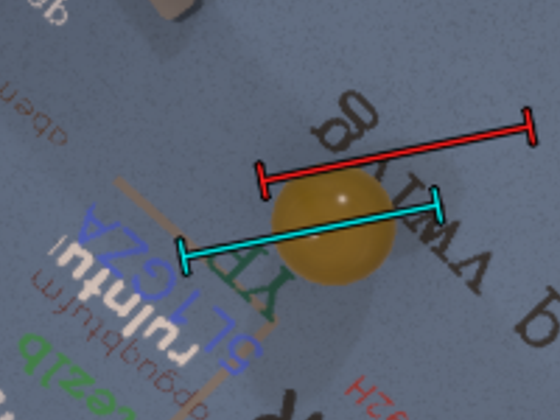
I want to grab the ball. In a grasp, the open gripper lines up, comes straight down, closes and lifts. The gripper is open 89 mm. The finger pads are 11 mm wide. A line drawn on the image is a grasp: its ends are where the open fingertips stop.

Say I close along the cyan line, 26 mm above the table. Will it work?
Yes
